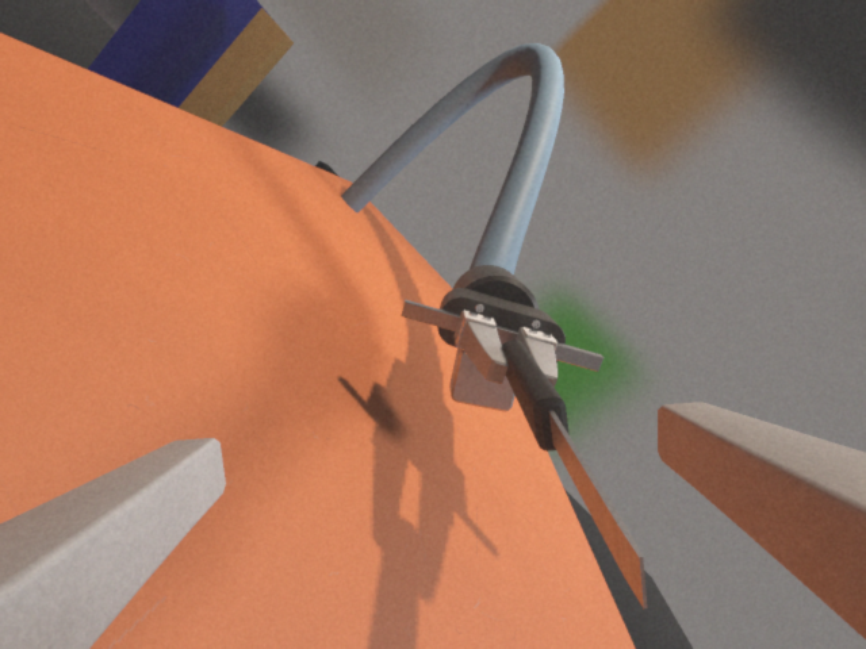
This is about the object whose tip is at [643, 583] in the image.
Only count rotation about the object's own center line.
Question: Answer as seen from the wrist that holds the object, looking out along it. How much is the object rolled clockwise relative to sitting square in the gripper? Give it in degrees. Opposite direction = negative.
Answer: 26

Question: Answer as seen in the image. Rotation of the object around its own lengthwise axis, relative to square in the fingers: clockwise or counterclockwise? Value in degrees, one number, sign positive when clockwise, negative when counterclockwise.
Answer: -26

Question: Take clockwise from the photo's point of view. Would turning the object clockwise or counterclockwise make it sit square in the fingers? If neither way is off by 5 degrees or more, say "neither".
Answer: clockwise

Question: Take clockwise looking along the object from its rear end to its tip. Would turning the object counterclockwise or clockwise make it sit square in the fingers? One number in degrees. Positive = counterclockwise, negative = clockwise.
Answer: 26
